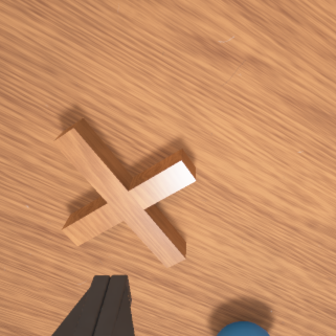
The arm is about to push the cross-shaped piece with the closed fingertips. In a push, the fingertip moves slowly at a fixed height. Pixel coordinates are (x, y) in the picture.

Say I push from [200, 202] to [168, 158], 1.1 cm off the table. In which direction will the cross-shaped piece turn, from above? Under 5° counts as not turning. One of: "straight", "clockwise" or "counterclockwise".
counterclockwise
